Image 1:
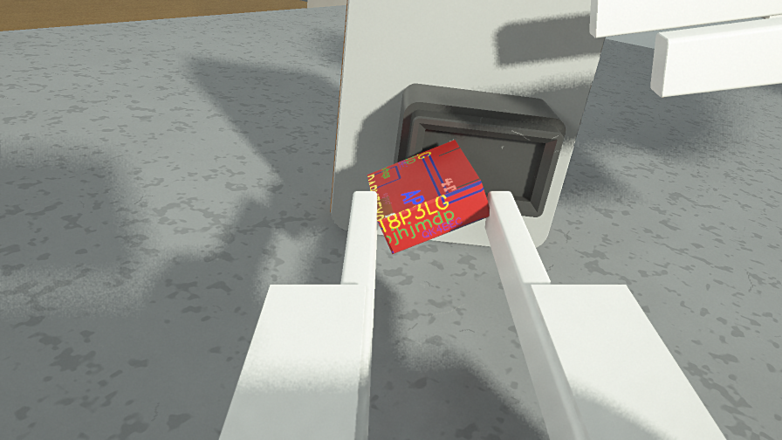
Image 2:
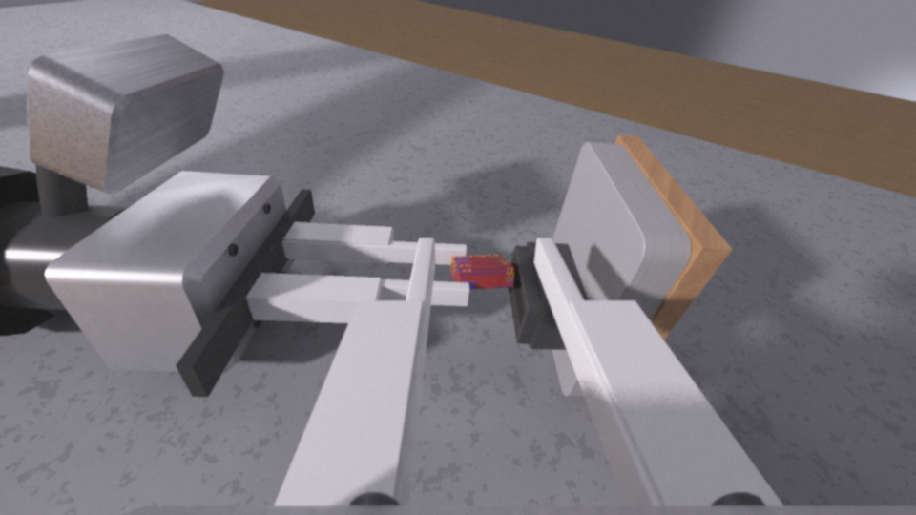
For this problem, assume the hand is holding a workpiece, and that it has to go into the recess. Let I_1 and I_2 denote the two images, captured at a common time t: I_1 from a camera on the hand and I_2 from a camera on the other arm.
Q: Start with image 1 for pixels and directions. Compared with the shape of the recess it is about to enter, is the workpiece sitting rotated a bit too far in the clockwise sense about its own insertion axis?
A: No
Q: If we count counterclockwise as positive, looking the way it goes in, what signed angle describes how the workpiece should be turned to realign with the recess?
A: -28°
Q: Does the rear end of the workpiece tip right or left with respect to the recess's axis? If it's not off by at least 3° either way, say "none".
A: Right
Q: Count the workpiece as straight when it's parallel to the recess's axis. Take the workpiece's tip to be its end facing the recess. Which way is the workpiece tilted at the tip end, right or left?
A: Left
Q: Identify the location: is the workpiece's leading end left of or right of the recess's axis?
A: Left
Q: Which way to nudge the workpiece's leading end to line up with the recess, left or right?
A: Right
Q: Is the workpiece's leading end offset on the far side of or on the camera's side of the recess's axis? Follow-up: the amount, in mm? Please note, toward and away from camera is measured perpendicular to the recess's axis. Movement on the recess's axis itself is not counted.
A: 4 mm to the camera's side
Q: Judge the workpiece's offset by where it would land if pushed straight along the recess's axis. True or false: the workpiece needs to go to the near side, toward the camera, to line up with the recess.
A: False
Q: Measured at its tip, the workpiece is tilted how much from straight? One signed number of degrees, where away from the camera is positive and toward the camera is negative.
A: -2°
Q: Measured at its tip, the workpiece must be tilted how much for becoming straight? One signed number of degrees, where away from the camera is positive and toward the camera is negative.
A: +2°
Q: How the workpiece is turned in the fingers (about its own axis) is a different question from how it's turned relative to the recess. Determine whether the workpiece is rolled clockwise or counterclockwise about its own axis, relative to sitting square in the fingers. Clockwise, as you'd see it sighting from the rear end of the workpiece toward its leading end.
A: Counterclockwise
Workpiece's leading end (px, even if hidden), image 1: [416, 172]
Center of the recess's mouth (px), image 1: [480, 169]
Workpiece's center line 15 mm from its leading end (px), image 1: [427, 197]
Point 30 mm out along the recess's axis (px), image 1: [500, 225]
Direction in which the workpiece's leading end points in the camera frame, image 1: [-0.13, -0.47, 0.87]
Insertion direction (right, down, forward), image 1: [0.00, -0.47, 0.88]
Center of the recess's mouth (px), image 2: [515, 292]
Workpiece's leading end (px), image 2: [507, 269]
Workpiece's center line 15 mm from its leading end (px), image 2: [476, 271]
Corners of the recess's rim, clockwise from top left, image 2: [514, 255], [524, 307], [517, 333], [508, 280]
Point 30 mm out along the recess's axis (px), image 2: [448, 290]
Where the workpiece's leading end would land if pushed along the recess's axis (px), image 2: [510, 270]
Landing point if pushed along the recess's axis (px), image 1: [416, 169]
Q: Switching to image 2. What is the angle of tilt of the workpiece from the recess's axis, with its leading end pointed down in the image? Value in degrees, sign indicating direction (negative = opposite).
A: -5
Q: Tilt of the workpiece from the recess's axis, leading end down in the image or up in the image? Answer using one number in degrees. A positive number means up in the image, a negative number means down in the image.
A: 5
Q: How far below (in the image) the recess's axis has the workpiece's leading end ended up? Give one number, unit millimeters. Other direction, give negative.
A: -10
